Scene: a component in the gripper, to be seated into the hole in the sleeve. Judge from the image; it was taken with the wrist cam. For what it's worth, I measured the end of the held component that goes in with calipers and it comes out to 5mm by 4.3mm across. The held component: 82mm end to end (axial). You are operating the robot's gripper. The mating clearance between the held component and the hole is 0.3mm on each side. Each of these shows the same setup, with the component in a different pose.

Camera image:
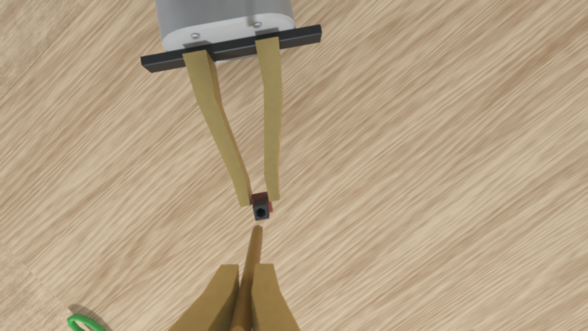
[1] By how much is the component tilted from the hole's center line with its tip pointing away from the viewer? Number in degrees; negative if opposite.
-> 1
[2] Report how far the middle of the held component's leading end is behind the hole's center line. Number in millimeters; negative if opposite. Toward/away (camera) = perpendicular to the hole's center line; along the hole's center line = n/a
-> -0.2
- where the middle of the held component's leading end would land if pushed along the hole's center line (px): (260, 212)
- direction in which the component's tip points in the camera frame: [-0.05, -0.16, 0.99]

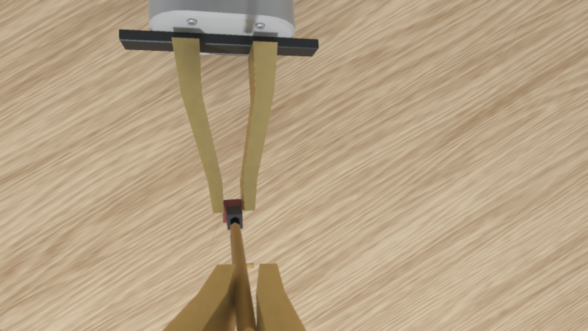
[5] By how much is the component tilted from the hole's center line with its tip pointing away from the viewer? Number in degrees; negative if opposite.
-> 1
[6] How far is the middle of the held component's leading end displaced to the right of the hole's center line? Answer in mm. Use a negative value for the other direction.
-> -0.8
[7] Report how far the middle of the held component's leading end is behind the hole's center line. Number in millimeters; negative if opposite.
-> -2.9
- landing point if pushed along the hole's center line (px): (232, 217)
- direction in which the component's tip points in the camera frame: [-0.21, -0.18, 0.96]

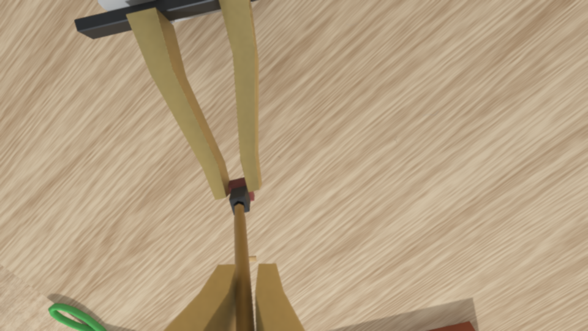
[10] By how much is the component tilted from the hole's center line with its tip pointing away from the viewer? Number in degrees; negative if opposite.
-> -1
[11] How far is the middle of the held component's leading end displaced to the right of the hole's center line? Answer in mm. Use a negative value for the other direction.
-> 0.1
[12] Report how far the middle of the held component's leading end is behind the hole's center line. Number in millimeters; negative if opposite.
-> -0.1
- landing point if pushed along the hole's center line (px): (239, 205)
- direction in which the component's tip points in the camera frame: [-0.17, -0.34, 0.92]
